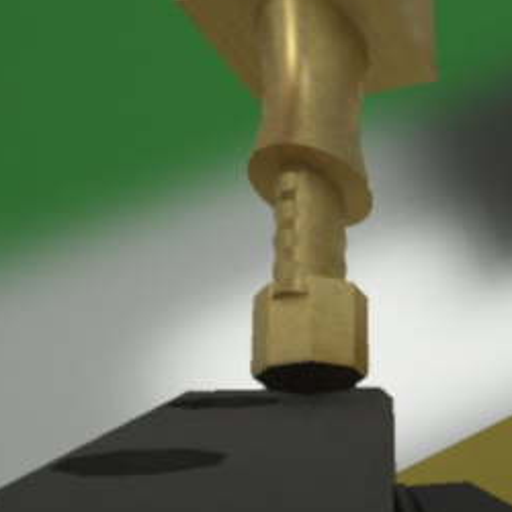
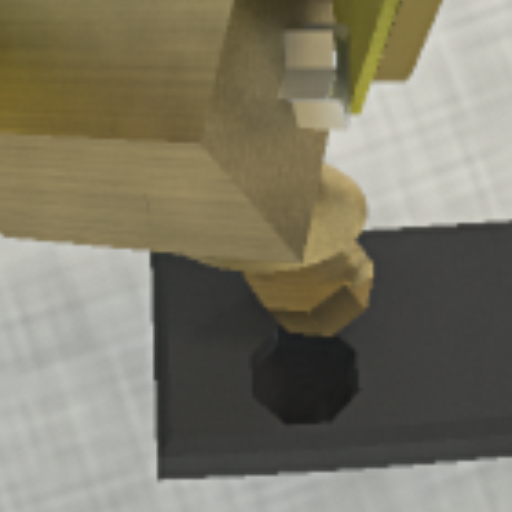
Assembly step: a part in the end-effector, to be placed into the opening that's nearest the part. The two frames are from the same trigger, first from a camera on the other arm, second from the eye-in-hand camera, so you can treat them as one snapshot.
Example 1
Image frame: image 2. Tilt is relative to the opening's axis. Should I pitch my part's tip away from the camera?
No.
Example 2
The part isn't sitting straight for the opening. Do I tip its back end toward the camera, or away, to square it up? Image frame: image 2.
Away
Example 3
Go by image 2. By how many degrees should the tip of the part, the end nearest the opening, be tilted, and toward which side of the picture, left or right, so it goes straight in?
21° to the left
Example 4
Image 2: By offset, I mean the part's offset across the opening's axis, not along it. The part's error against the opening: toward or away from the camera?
Away
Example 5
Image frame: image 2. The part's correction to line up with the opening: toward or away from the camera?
Toward
